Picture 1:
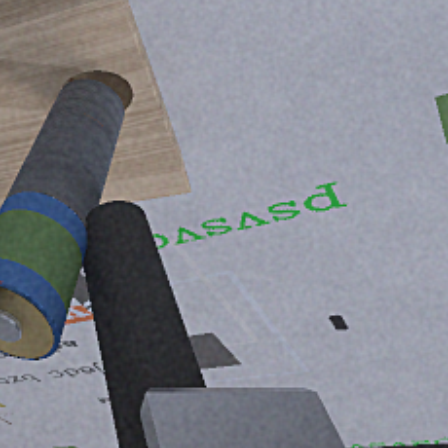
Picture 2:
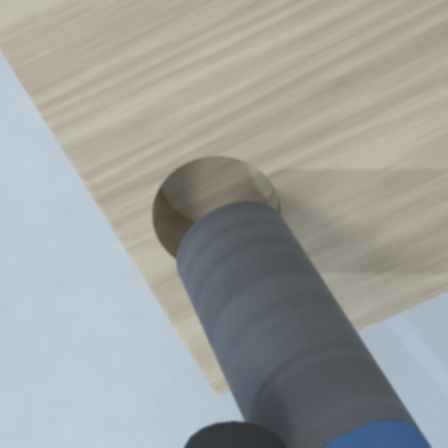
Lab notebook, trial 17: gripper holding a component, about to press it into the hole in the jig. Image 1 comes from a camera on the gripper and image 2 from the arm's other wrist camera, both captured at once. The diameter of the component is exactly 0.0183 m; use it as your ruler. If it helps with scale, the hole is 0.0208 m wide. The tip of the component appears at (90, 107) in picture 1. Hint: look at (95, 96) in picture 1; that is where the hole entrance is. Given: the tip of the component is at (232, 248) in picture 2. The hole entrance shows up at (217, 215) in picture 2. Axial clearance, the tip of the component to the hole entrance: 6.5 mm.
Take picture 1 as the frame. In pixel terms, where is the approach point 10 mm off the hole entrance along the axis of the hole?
(98, 124)

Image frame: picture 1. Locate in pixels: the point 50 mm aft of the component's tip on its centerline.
(33, 251)

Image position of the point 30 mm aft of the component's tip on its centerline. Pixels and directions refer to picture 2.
(309, 389)

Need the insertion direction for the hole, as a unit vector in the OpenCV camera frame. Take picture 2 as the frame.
[-0.09, -0.33, 0.94]

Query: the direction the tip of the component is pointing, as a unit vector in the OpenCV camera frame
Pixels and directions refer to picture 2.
[-0.40, -0.48, 0.78]

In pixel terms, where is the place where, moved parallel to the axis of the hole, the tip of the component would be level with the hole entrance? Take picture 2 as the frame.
(232, 228)

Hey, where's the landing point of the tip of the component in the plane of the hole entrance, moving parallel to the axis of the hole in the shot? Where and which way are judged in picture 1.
(88, 90)

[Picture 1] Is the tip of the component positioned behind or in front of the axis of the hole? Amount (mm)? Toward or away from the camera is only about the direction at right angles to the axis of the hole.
in front, 3 mm

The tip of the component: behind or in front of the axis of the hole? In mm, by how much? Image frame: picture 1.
in front, 3 mm

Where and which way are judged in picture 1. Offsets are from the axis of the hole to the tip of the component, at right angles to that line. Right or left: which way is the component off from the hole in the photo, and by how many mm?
Left, 2 mm

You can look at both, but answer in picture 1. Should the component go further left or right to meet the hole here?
right

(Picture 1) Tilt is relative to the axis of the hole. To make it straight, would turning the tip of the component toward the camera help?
Yes

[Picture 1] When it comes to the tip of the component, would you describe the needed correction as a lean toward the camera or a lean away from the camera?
Toward

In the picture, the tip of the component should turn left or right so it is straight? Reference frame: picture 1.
left

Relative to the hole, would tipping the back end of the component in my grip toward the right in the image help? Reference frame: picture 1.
Yes
